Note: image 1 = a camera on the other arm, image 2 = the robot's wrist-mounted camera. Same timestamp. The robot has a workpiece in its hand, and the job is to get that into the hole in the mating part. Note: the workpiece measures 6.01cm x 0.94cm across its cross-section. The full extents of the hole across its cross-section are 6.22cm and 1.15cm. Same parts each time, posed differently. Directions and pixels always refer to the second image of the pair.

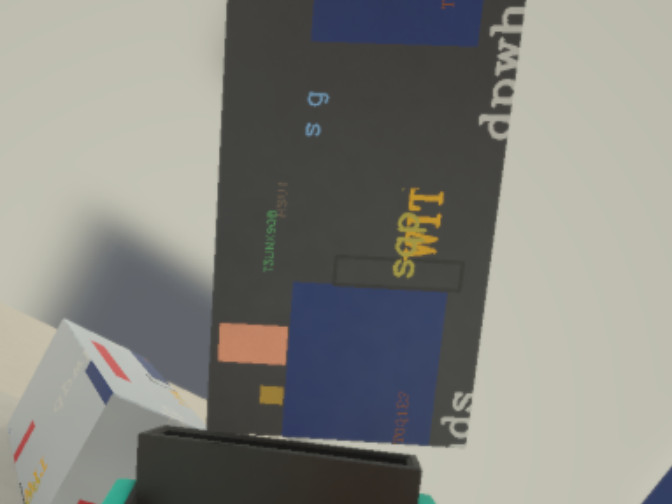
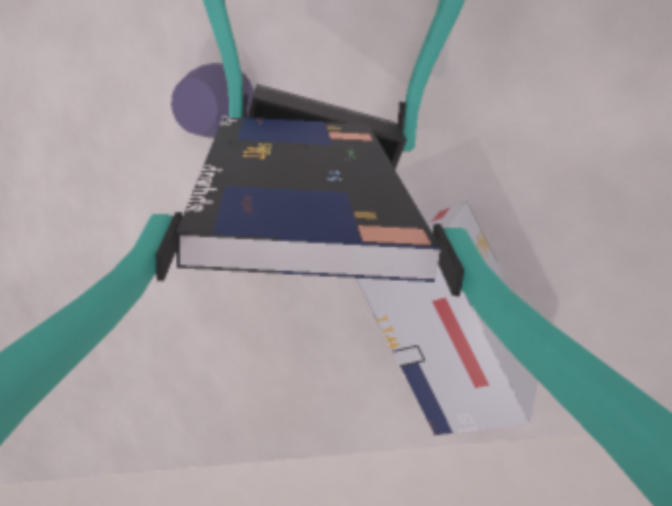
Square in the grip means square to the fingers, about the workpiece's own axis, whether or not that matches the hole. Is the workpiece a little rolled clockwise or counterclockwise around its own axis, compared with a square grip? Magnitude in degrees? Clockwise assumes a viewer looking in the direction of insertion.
1° clockwise
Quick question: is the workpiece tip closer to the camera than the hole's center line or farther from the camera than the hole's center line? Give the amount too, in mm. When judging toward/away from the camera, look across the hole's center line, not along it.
4.6 mm closer
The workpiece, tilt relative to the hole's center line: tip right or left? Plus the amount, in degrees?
1° left

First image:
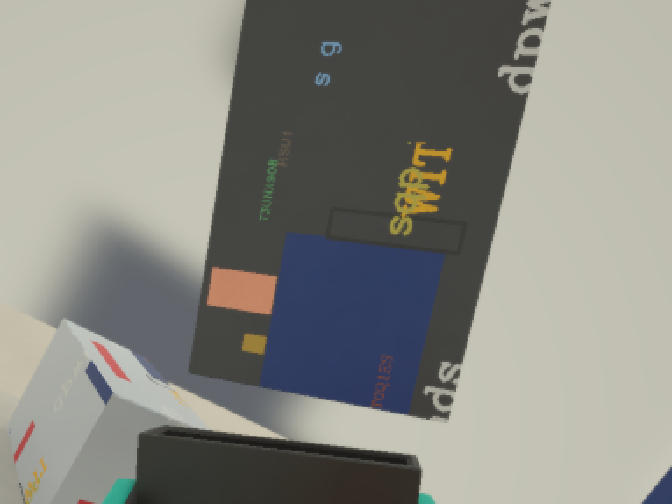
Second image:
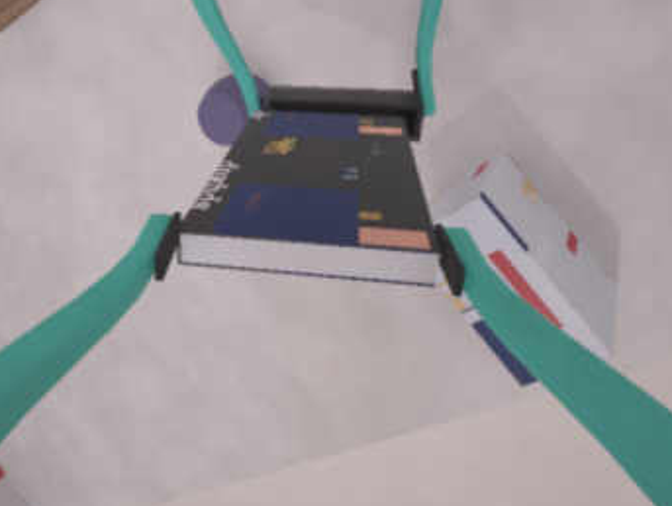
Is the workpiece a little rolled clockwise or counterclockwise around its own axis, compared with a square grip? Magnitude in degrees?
1° counterclockwise
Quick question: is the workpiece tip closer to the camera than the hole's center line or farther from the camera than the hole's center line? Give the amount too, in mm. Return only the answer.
3.7 mm closer
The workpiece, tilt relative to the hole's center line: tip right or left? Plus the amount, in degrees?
5° right

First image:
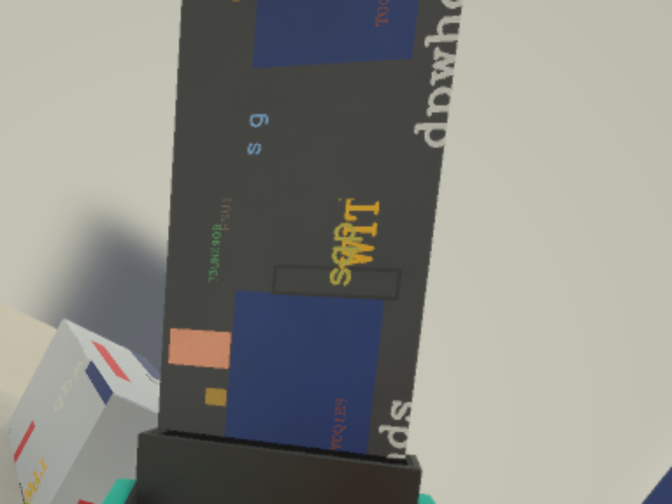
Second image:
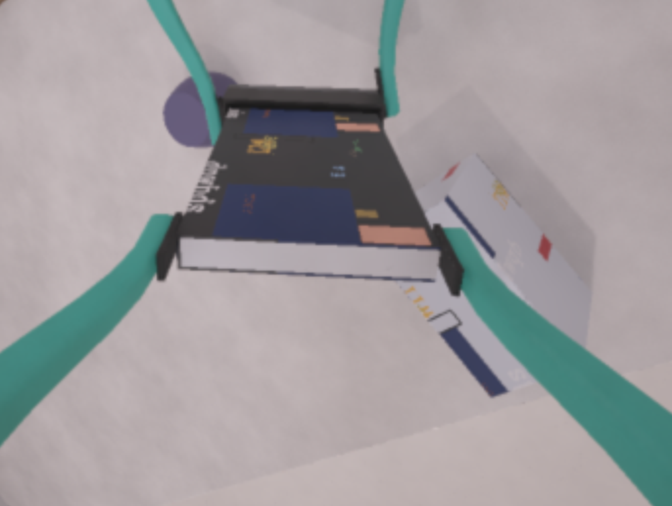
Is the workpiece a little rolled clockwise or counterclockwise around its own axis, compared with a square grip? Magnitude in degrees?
0°
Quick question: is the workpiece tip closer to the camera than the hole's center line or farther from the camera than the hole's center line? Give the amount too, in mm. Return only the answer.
0.0 mm
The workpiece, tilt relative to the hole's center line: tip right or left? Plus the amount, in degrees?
0°

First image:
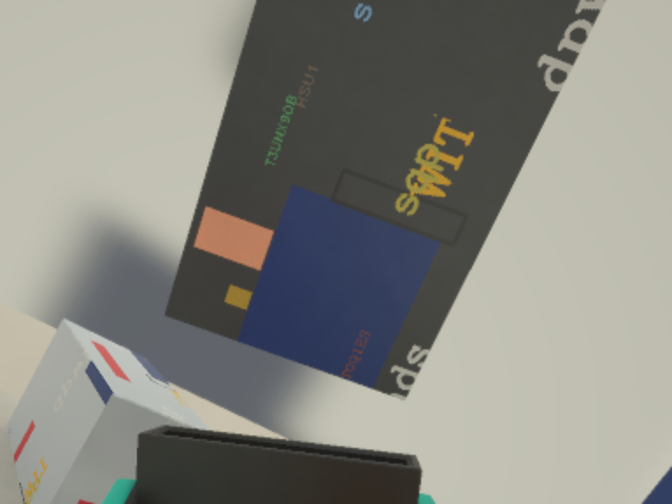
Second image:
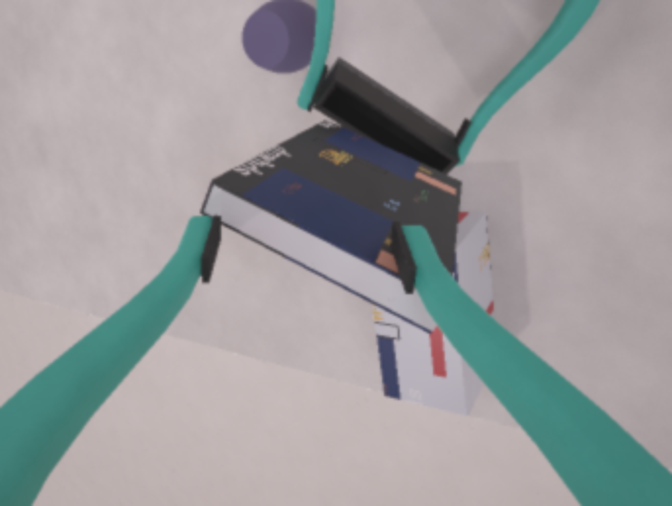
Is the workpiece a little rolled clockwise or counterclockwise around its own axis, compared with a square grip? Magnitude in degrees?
20° clockwise
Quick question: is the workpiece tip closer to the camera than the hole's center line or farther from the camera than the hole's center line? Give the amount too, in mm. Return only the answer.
0.0 mm
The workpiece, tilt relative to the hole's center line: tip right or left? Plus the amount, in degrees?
8° right
